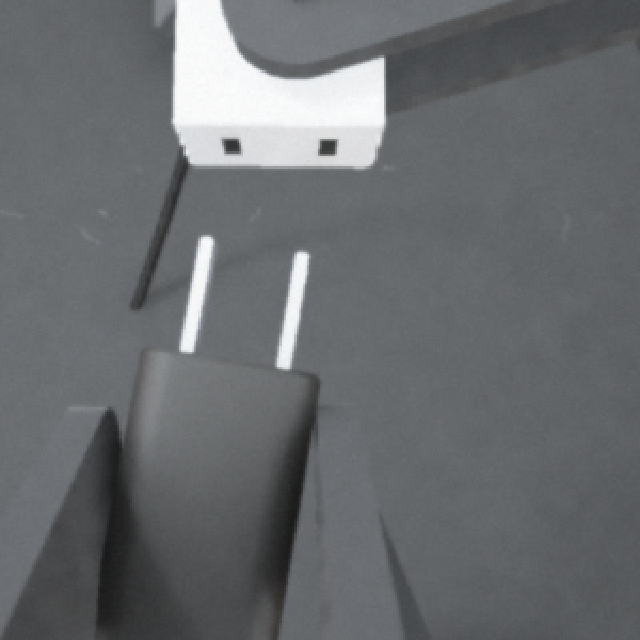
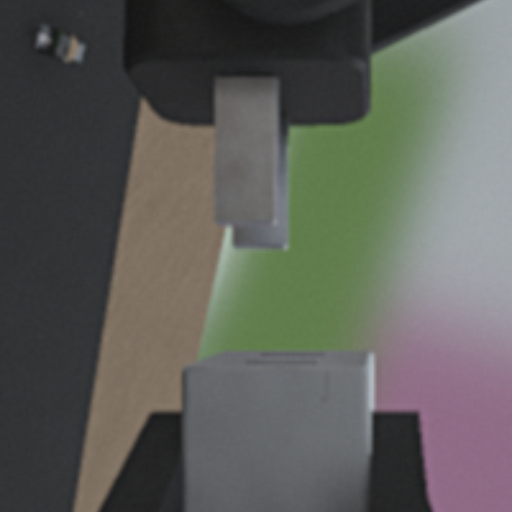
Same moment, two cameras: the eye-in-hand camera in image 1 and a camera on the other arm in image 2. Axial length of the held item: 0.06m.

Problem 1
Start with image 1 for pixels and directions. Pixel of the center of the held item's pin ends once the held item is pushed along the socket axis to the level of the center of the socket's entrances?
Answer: [258, 156]
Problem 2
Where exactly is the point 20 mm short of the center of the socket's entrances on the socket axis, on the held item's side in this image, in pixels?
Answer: [277, 297]
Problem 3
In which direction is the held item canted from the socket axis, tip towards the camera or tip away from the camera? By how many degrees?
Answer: towards, 1°
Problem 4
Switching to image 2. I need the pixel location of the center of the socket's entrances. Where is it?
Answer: [287, 357]
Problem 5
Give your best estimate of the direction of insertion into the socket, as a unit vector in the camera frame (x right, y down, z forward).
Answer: [0.00, 1.00, 0.04]
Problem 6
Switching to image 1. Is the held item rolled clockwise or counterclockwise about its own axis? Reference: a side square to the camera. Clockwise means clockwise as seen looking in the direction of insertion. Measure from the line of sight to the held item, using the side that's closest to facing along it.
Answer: counterclockwise
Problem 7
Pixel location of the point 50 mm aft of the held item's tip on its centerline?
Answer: [189, 625]
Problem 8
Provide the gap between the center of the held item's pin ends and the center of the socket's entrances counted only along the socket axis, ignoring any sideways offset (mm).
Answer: 12.9 mm
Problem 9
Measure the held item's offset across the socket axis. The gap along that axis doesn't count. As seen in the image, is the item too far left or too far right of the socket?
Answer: Too far left
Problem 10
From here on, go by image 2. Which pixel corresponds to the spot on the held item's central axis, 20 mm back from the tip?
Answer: [254, 60]
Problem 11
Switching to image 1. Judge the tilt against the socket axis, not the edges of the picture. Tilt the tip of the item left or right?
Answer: Left
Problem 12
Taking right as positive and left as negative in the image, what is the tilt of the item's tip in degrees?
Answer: 9°
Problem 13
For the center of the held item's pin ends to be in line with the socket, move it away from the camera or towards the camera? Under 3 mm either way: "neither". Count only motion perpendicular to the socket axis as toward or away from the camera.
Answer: towards
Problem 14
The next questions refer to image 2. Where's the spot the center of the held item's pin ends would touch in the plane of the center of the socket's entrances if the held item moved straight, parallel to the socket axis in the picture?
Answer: [253, 355]
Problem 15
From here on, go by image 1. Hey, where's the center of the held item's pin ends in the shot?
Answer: [256, 248]
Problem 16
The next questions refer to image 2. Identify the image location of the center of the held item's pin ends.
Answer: [252, 237]
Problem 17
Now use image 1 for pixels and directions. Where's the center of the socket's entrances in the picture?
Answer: [279, 147]
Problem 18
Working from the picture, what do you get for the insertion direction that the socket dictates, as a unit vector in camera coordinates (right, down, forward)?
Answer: [0.02, -0.99, 0.11]
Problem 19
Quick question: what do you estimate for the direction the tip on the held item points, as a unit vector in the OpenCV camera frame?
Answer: [0.17, -0.98, 0.11]
